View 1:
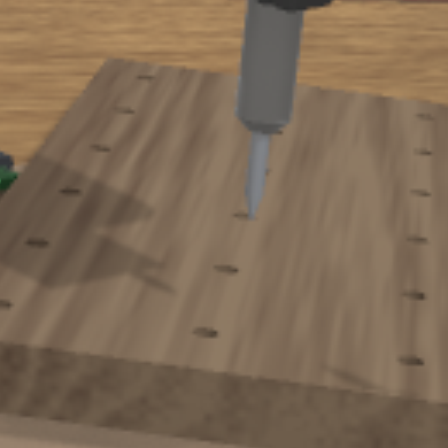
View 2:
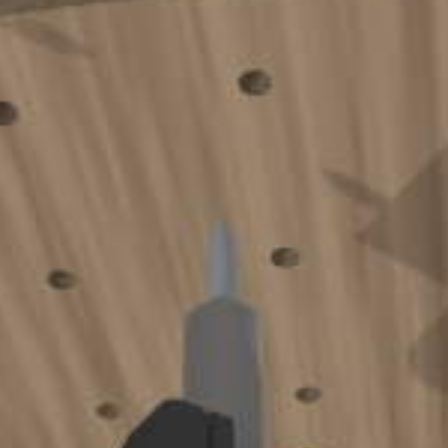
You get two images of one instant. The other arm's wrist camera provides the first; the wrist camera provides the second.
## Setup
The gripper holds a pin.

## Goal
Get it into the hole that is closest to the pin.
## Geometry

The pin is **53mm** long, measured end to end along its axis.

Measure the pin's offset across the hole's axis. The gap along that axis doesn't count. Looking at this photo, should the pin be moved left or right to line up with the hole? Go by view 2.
It should be moved right.
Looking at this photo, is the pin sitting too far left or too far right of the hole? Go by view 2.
It's sitting too far left.
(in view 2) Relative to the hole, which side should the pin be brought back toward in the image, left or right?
Right
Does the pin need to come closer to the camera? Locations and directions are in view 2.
Yes.
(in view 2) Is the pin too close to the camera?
No.
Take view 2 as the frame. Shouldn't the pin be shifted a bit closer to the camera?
Yes
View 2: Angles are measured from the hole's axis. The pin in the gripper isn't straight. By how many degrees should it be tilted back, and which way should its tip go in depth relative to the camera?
2°, tip away from the camera
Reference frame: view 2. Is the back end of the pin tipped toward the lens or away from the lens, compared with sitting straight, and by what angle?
Away from the lens, 2°
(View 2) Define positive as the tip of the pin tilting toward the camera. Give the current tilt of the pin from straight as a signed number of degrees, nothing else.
2
